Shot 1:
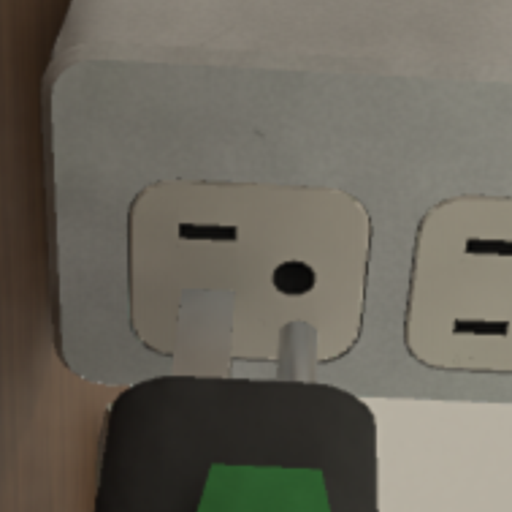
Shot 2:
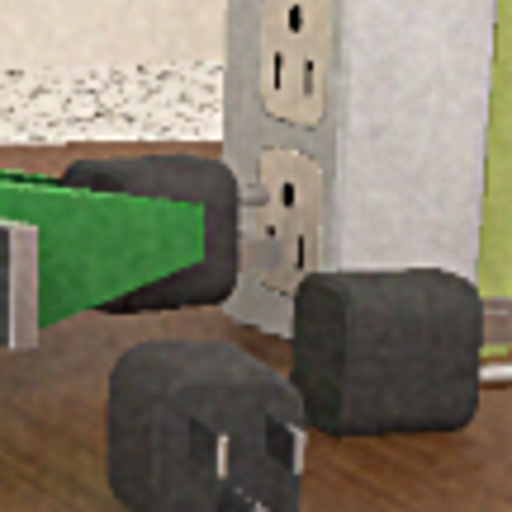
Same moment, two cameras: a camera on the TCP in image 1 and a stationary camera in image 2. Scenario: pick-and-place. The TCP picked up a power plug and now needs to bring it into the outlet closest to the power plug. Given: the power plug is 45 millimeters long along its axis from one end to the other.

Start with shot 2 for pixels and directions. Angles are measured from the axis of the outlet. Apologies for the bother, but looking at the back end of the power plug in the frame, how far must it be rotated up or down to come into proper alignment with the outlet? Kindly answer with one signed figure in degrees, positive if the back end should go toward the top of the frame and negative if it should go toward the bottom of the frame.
+2°
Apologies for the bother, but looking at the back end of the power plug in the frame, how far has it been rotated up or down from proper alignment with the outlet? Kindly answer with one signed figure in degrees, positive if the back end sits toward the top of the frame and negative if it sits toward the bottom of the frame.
-2°
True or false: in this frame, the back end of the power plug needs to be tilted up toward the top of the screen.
True
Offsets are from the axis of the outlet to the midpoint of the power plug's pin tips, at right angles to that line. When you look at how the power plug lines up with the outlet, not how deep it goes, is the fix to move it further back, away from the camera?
Yes
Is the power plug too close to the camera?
Yes.
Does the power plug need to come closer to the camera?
No.
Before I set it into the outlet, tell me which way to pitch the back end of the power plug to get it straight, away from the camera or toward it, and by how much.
Away from the camera by 11°
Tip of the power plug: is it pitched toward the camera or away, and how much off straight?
Away, 11°
